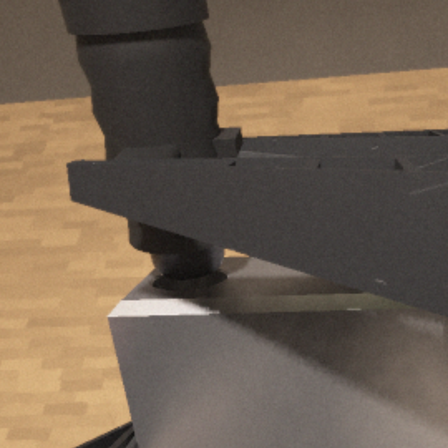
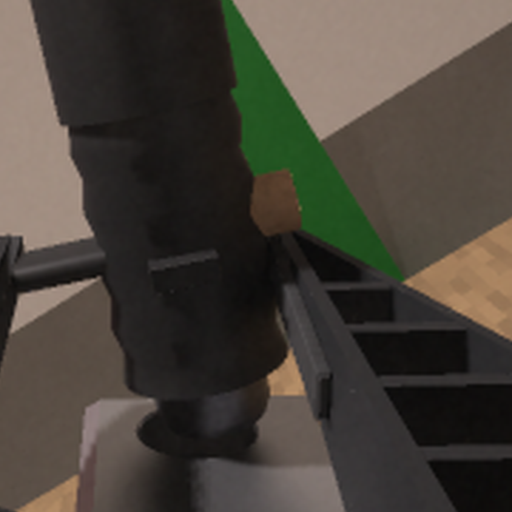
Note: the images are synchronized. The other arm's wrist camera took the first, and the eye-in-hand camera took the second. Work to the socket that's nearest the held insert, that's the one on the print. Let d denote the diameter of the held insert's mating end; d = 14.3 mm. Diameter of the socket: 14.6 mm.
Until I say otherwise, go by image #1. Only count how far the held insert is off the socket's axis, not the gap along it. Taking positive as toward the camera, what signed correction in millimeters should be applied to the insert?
+2.4 mm

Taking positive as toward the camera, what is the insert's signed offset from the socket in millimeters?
-2.4 mm

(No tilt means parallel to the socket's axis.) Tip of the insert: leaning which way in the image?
Right

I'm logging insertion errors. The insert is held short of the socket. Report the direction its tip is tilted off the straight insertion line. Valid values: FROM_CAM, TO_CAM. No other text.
FROM_CAM

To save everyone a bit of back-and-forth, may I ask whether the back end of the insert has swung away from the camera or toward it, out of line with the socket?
Toward

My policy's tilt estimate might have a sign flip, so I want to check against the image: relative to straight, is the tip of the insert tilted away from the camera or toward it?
The tip is tilted away from the camera.
